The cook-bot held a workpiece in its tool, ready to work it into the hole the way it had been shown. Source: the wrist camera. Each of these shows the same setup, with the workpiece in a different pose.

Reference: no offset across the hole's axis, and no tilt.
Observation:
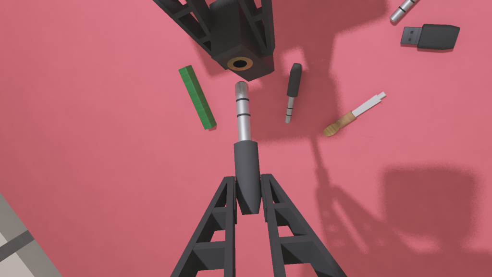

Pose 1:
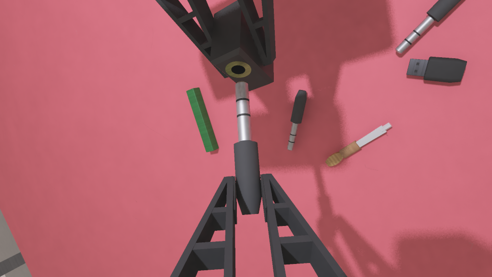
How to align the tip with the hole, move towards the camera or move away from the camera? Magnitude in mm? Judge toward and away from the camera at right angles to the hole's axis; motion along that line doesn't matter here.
1.2 mm towards
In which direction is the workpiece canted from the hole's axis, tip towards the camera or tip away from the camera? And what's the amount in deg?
8° towards
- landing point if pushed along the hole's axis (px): (241, 71)

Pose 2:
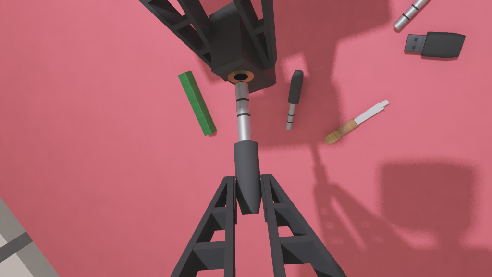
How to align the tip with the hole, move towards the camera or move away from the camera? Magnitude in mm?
2.1 mm towards
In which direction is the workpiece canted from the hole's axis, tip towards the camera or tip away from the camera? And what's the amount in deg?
0°
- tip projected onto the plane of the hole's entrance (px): (241, 79)

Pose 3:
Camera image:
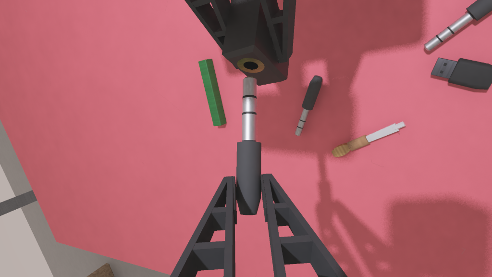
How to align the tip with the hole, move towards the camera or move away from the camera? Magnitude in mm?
1.5 mm towards
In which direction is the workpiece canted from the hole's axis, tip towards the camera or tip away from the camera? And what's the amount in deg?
7° towards
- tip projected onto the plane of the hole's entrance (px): (251, 67)

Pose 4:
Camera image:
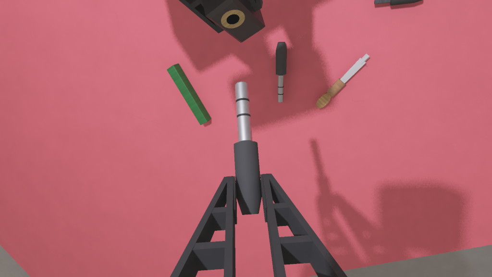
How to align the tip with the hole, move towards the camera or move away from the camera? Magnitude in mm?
1.2 mm towards
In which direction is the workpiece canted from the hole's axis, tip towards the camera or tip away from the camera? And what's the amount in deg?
2° towards
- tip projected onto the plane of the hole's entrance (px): (226, 23)

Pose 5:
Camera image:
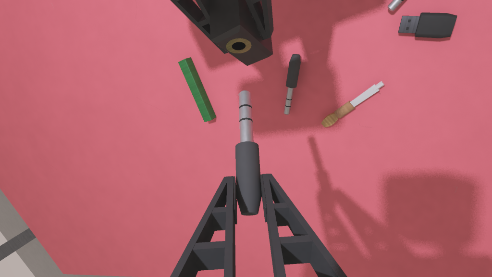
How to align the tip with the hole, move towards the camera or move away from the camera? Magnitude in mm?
9.6 mm towards
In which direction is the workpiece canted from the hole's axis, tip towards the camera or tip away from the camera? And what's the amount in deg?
11° away
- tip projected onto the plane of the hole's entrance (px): (242, 56)
